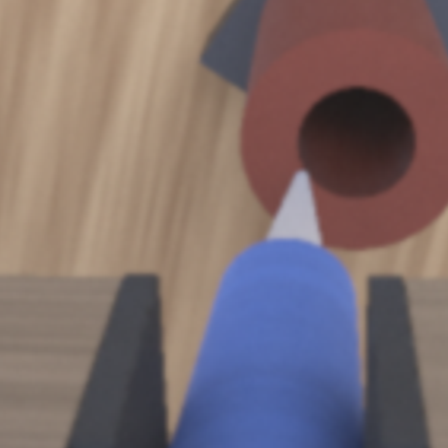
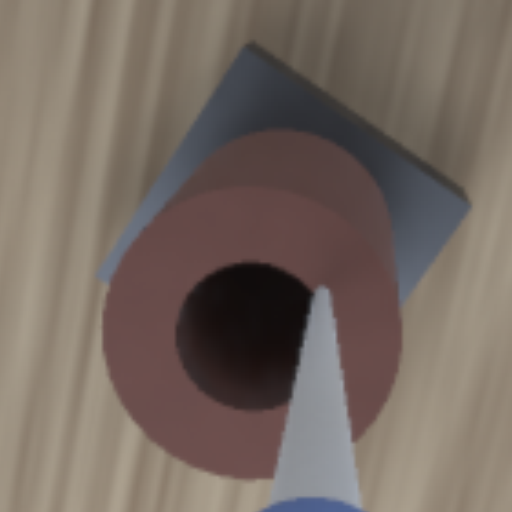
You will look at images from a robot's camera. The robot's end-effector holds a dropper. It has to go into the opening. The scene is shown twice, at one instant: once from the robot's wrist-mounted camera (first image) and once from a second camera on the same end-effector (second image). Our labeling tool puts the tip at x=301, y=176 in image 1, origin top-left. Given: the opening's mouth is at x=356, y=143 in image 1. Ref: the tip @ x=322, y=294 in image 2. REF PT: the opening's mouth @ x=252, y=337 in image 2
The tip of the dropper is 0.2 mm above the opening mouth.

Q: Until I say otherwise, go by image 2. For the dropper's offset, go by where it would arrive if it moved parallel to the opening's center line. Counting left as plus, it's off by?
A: -5.8 mm
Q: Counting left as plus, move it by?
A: 5.8 mm
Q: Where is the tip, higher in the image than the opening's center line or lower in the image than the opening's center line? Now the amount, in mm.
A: 3.7 mm higher
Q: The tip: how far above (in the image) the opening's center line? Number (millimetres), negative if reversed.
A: 3.7
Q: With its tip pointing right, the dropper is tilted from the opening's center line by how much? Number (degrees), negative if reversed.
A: -1
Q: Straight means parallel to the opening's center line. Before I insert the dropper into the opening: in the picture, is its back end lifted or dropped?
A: Dropped
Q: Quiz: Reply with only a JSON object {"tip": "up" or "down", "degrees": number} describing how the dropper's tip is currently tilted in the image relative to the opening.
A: {"tip": "up", "degrees": 9}
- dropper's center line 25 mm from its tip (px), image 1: x=294, y=235
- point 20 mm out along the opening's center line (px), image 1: x=364, y=214
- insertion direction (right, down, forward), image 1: [0.00, -0.29, 0.96]
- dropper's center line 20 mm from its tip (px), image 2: x=318, y=393
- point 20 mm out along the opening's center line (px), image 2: x=231, y=402
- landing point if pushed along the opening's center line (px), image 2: x=322, y=293
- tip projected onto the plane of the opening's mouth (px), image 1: x=301, y=176
